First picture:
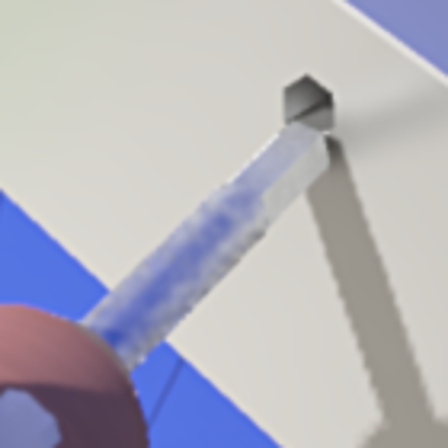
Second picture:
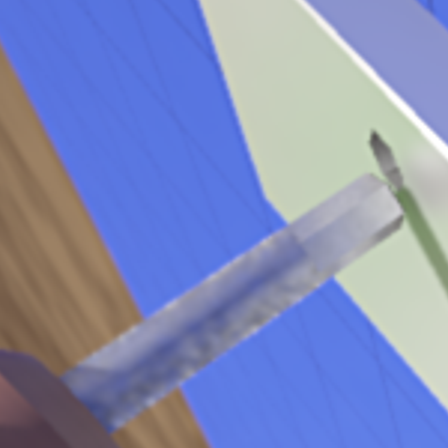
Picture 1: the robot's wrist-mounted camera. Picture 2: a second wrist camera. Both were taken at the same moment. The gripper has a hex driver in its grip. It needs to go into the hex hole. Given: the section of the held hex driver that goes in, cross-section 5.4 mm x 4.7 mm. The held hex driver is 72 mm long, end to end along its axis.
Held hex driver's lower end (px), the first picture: (303, 148)
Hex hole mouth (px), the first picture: (308, 108)
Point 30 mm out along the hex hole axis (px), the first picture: (46, 268)
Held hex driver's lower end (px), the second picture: (386, 198)
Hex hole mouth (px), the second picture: (386, 161)
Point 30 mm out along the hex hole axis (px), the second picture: (56, 309)
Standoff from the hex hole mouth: 1.5 mm
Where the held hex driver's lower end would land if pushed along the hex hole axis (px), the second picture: (401, 191)
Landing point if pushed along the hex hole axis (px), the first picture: (314, 141)

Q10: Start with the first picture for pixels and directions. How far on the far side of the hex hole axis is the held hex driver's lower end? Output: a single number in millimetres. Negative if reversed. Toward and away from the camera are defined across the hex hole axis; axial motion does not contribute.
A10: 1.0

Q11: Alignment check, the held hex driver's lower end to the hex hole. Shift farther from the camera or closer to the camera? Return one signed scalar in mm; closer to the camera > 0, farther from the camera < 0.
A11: 1.0

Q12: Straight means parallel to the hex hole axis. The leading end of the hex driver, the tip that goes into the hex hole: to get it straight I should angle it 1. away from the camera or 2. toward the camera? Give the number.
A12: 2

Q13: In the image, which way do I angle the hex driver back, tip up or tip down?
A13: Tip down

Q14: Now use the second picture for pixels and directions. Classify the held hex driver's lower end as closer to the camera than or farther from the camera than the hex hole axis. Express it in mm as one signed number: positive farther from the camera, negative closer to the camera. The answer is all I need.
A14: 0.1
